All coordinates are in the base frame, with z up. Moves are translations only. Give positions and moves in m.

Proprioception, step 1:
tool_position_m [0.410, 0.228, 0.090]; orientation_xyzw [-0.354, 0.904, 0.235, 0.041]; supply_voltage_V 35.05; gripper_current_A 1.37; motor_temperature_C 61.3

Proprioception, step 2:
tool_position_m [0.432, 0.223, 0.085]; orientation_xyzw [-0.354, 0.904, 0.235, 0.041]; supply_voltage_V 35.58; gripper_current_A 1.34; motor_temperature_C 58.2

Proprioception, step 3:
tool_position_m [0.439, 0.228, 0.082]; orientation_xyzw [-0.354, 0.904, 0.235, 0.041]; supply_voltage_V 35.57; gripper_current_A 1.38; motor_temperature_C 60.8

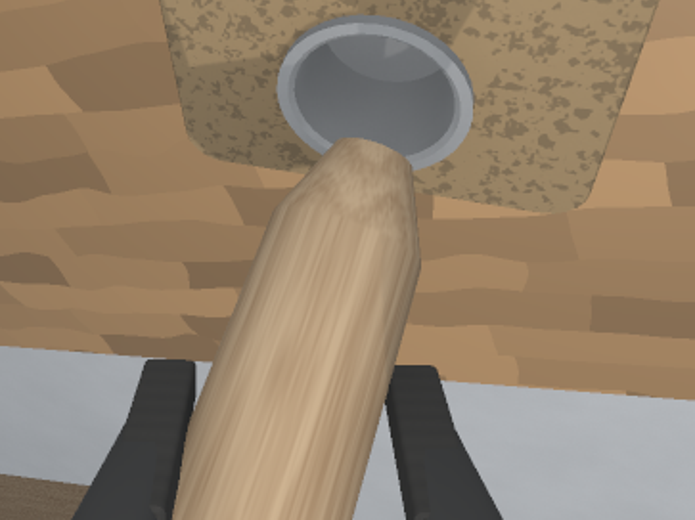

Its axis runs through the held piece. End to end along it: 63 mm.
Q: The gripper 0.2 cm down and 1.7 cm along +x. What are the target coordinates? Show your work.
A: Now at [0.439, 0.228, 0.082]
Move by [0.017, 0.000, -0.002]
x: 0.439 + 0.017 = 0.456
y: 0.228 + 0.000 = 0.228
z: 0.082 - 0.002 = 0.080
Final answer: [0.456, 0.228, 0.080]
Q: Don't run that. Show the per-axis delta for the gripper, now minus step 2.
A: [0.007, 0.005, -0.003]
